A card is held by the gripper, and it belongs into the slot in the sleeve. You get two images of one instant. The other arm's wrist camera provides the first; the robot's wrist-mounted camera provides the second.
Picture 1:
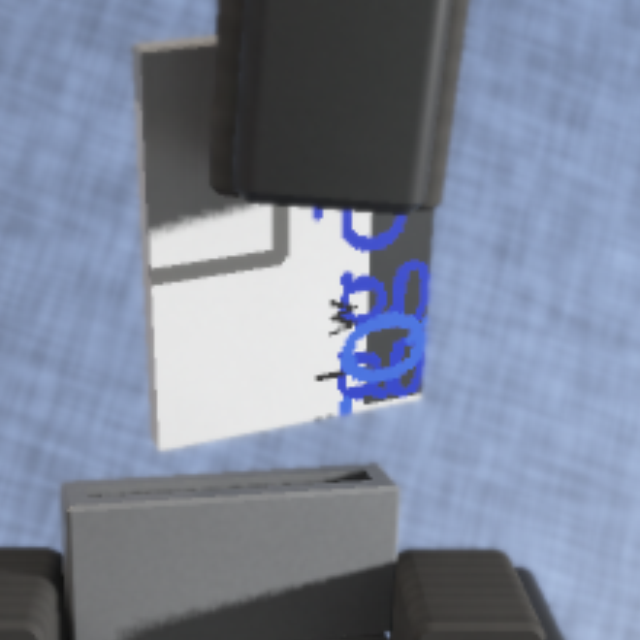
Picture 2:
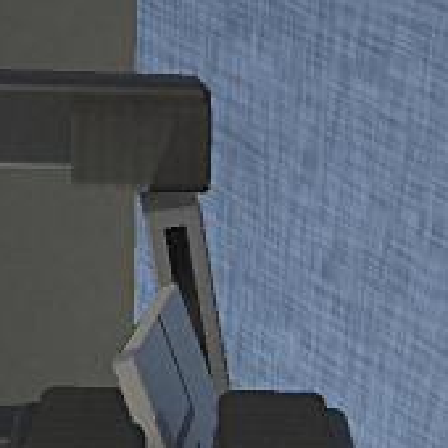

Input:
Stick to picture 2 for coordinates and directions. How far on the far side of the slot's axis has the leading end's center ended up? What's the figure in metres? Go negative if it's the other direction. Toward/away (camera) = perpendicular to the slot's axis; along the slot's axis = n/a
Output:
0.0051
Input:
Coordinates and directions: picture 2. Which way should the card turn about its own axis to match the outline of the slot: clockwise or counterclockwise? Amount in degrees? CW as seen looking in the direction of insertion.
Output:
Clockwise, 10°
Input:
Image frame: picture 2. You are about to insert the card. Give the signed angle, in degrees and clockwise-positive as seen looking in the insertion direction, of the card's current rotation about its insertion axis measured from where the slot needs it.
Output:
-10°
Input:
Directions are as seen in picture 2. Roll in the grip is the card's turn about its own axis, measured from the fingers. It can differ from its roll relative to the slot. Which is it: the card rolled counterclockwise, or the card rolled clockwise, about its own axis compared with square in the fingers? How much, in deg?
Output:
Counterclockwise, 21°
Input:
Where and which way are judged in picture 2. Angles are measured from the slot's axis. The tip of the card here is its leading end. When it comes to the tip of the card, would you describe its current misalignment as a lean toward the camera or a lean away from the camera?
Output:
Away
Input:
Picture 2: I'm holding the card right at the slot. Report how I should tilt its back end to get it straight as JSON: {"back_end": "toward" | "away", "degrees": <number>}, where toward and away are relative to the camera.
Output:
{"back_end": "away", "degrees": 4}
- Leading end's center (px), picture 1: (289, 420)
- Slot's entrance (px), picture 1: (230, 483)
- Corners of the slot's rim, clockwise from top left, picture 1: (84, 486), (364, 469), (372, 480), (88, 497)
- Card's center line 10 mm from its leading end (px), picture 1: (290, 311)
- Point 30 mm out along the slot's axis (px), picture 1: (232, 117)
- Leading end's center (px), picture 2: (203, 382)
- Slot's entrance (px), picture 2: (192, 328)
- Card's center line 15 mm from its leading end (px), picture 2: (187, 422)
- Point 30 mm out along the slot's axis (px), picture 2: (215, 412)
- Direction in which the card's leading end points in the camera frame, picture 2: [0.09, -0.31, 0.95]
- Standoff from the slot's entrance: 0.0053 m
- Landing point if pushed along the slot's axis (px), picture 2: (199, 368)
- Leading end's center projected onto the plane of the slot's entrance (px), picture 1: (288, 479)
